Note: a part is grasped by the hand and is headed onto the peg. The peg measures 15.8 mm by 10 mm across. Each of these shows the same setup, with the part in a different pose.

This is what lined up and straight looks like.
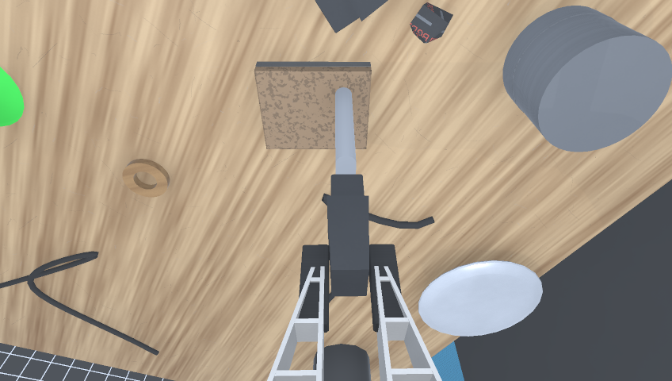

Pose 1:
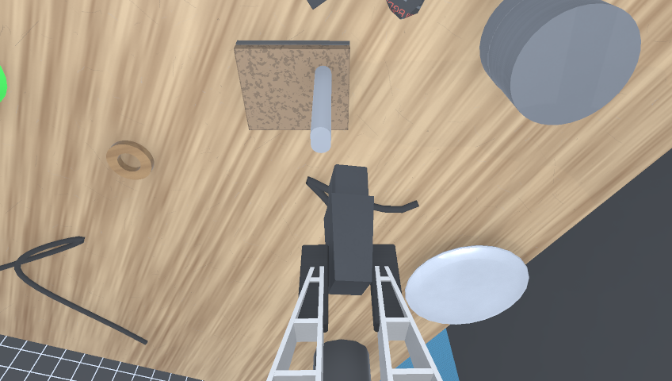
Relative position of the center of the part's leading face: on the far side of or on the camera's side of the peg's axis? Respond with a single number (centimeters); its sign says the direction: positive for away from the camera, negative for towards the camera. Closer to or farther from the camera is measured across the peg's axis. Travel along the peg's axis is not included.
0.01

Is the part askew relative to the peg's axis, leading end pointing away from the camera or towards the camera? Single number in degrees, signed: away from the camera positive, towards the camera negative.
-16

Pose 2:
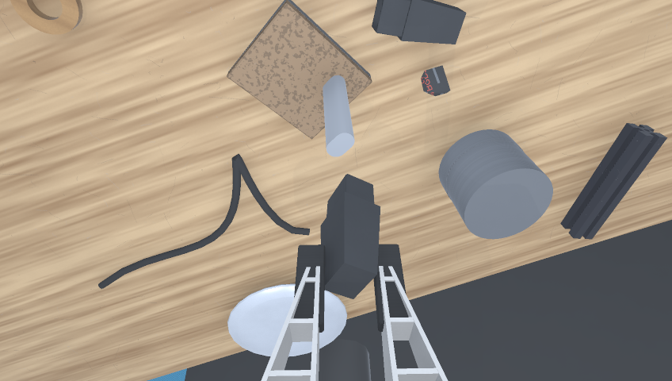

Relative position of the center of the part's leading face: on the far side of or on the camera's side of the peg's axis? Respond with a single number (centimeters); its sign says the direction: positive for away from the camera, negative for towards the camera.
1.02

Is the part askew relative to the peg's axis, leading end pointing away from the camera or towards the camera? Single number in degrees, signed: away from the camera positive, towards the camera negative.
1

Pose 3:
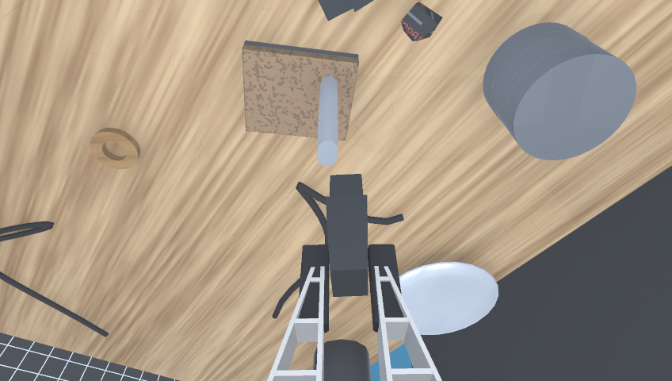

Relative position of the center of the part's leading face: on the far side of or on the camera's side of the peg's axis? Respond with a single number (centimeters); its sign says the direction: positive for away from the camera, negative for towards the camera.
0.37

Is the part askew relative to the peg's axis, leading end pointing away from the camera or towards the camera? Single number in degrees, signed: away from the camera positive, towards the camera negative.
0

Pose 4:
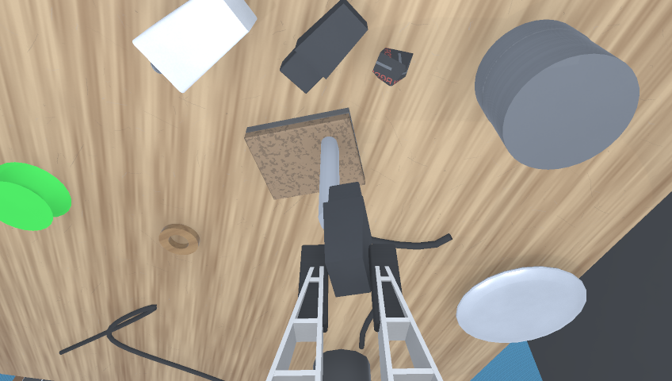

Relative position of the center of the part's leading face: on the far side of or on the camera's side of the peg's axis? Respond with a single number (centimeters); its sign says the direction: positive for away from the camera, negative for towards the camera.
-2.21

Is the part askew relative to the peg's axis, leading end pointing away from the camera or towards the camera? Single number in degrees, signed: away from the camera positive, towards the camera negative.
11

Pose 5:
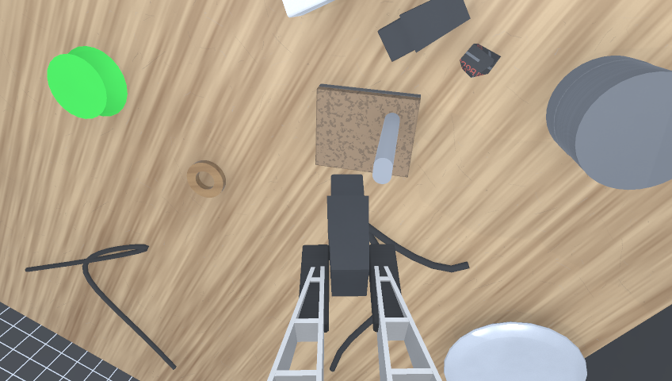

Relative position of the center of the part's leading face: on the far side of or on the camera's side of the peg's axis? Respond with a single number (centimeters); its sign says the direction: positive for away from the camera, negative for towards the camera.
-0.21

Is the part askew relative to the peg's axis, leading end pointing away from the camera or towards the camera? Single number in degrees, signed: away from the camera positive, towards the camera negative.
-10

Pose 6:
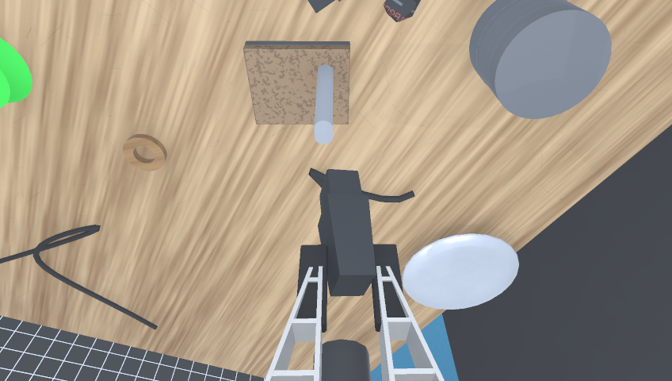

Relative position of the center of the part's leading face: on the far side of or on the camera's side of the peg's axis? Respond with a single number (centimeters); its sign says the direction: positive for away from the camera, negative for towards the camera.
-0.47

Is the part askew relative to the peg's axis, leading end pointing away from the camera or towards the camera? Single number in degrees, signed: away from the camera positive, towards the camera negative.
-7

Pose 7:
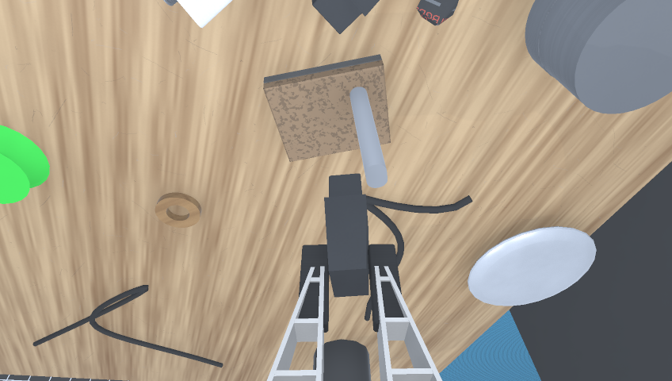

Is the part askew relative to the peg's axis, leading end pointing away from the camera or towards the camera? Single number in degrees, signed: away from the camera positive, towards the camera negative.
4
